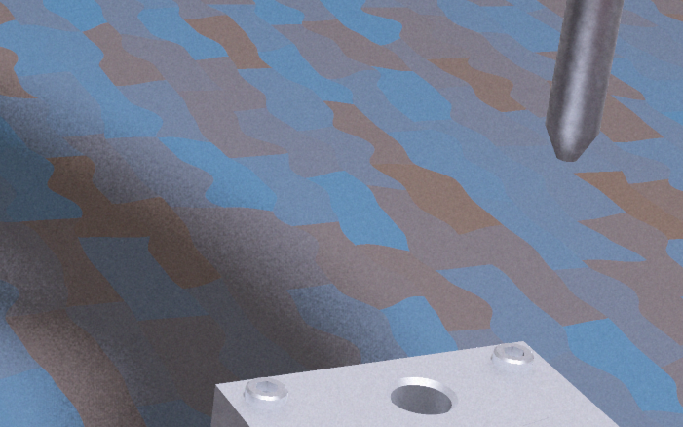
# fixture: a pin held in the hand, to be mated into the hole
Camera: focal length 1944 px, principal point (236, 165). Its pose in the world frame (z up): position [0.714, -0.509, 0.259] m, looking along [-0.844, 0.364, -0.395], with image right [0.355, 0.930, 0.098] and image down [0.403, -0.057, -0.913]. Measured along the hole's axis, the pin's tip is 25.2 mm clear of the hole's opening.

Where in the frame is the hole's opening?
(421, 395)
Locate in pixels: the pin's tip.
(566, 157)
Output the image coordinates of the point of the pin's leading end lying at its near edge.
(566, 161)
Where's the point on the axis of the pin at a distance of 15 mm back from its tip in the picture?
(582, 69)
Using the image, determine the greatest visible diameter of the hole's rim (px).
62
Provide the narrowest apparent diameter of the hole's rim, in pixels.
30
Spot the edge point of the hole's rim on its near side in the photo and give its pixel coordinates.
(418, 410)
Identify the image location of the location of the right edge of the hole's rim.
(452, 401)
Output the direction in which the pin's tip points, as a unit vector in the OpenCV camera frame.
[-0.10, 0.91, 0.40]
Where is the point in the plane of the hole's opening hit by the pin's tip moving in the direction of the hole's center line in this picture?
(541, 298)
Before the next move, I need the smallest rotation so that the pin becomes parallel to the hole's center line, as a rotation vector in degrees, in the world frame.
[0, 0, 0]
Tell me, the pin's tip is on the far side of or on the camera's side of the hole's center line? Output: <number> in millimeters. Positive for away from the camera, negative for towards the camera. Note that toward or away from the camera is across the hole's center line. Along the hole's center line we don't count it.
39.3
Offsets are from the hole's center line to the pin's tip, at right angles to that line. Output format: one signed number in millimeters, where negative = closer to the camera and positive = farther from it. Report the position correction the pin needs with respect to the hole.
-39.3
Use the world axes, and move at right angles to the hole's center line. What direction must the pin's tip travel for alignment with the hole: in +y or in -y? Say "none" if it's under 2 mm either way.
-y
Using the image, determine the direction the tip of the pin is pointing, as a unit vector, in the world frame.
[0.00, 0.00, -1.00]
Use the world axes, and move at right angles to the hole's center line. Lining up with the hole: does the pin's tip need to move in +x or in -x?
+x
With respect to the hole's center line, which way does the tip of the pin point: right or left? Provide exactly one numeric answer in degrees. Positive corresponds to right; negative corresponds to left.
0
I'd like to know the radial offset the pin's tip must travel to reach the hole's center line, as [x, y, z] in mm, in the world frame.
[25.0, -34.1, 0.0]
